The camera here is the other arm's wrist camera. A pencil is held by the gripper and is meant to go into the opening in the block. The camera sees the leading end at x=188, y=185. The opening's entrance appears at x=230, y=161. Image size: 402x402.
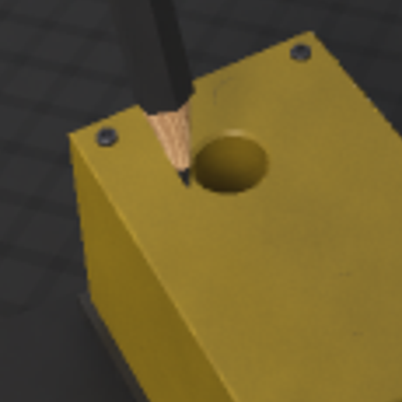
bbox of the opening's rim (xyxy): [192, 132, 267, 190]
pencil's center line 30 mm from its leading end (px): x=152, y=47
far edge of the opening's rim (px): x=228, y=133
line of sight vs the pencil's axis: 52 deg
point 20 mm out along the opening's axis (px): x=225, y=84
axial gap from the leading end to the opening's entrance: 9 mm
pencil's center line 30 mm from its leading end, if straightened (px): x=178, y=62
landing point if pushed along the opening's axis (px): x=190, y=218

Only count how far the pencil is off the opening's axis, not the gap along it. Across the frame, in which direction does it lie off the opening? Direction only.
left

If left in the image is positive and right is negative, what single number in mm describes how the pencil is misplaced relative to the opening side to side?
+8 mm

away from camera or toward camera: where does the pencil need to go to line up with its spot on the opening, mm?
away from camera, 12 mm

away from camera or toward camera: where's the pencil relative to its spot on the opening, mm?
toward camera, 12 mm

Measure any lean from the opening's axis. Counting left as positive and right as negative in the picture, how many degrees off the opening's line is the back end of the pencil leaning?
8°

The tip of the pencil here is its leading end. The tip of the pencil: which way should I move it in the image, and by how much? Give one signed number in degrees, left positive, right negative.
8°

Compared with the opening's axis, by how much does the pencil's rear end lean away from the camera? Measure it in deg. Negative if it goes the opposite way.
9

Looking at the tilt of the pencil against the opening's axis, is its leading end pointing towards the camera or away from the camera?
towards
